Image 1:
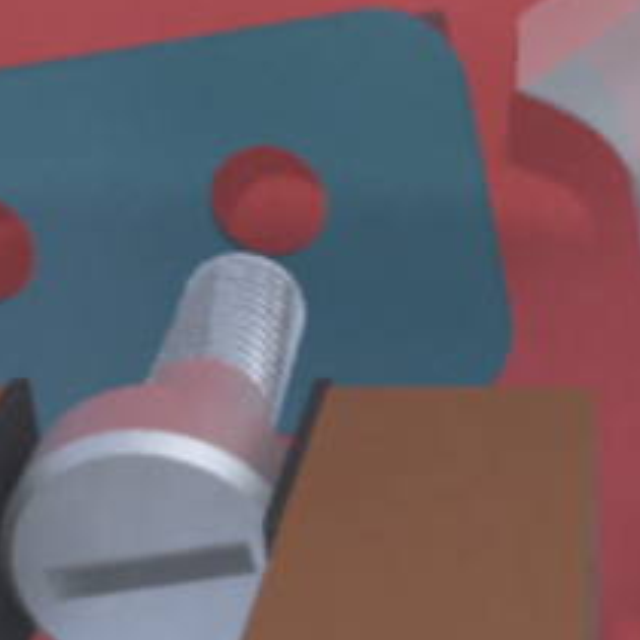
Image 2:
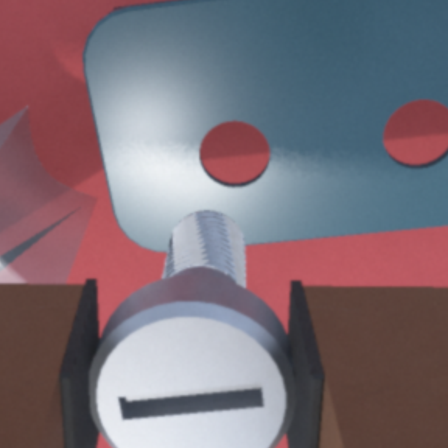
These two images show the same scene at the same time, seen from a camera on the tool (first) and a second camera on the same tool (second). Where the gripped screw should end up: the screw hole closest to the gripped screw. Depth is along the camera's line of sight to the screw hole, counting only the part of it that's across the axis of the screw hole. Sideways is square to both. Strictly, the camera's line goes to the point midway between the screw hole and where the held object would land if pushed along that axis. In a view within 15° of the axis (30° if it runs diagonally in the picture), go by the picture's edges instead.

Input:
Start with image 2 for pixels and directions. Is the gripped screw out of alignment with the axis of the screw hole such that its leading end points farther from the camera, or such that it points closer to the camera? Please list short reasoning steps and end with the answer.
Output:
If it were straight, the gripped screw would be seen about 28° from end-on
It's seen about 21° from end-on
Its back end leans 28 - 21 = 7° closer to the camera, so its leading end points farther from the camera
Answer: Farther
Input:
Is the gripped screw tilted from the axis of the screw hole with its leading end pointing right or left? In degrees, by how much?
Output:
0°
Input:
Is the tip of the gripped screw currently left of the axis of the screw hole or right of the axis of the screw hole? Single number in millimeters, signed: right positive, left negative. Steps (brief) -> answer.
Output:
Leading end at (207, 244), screw hole at (234, 155)
Gap along the axis ≈ 25.3 mm
Pushed straight in, it lands at (218, 152)
Its miss has a component of 16.3 px left
Scale that way ≈ 7.84 px/mm
Offset = 16.3 / 7.84 = 2.1 mm
Answer: -2.1
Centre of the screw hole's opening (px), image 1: (266, 202)
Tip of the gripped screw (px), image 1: (246, 306)
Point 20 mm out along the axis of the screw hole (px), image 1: (226, 279)
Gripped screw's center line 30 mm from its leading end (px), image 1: (156, 556)
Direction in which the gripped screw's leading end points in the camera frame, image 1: [-0.03, -0.50, 0.86]
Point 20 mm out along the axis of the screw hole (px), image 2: (229, 224)
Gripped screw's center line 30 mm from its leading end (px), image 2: (191, 392)
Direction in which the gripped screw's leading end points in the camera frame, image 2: [0.04, -0.42, 0.91]
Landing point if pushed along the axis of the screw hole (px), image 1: (293, 205)
